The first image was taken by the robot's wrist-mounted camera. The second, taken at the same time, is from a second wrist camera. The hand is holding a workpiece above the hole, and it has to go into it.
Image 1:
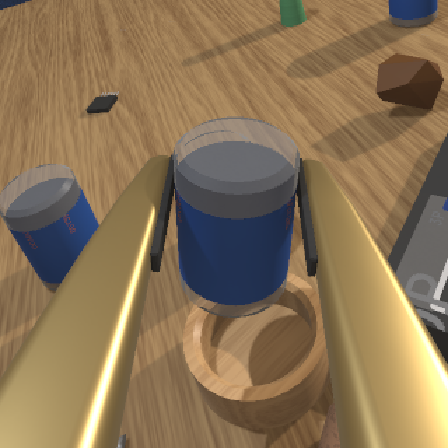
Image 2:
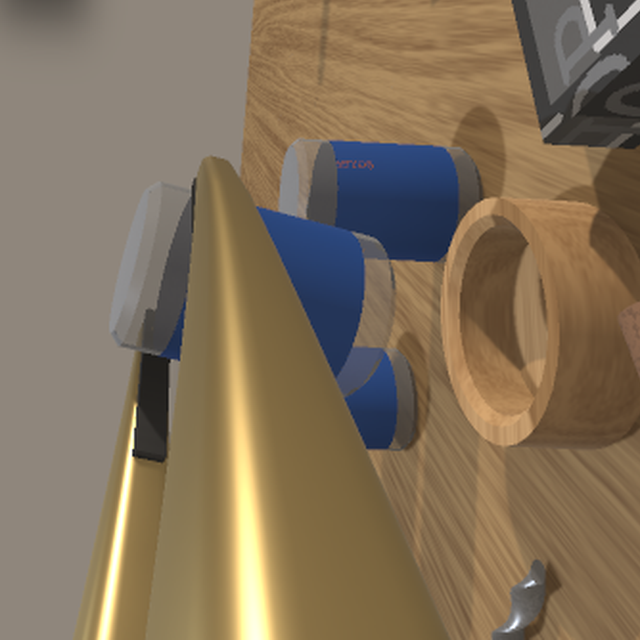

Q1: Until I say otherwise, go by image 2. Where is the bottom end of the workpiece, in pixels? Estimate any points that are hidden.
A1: (360, 317)
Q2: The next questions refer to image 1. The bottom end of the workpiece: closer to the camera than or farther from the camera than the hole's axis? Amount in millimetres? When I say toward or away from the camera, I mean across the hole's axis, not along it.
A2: closer, 0.1 mm
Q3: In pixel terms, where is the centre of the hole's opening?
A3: (253, 326)
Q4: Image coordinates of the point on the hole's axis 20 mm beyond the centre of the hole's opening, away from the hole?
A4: (241, 287)
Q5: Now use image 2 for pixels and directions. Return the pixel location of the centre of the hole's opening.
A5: (489, 317)
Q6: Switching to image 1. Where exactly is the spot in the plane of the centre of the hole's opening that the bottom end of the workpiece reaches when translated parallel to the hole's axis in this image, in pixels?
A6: (250, 328)
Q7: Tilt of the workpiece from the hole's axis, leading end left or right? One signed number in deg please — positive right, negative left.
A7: -13
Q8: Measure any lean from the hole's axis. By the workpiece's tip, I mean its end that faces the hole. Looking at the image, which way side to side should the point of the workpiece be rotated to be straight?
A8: Right
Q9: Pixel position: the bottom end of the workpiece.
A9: (233, 275)
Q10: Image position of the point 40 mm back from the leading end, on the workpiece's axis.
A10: (235, 171)
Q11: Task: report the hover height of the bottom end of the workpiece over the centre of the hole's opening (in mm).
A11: 26.0 mm
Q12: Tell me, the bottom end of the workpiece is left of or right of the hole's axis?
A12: left
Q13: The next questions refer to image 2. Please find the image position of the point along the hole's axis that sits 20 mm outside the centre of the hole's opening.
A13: (390, 312)
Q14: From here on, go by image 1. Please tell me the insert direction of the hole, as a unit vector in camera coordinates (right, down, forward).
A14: [0.22, 0.83, 0.52]
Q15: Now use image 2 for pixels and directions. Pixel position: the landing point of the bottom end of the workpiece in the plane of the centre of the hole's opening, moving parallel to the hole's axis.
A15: (488, 323)
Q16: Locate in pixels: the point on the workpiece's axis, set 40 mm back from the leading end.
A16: (168, 269)
